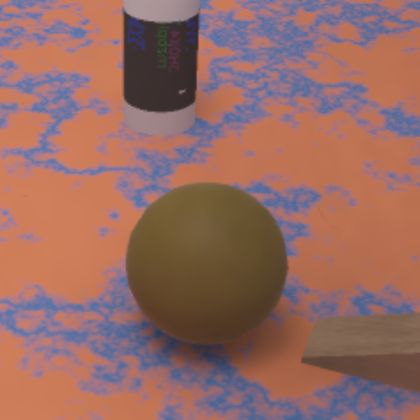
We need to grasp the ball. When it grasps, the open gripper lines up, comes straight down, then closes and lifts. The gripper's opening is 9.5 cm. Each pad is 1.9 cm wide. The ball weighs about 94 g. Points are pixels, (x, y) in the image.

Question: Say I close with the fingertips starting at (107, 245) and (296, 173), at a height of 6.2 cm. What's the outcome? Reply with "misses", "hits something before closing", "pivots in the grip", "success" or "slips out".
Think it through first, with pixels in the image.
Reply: Way in: clear.
The fingers overlap it by 0.5 cm from their tips.
They meet a corner or a slope.
That's too steep for friction to hold.
Answer: slips out
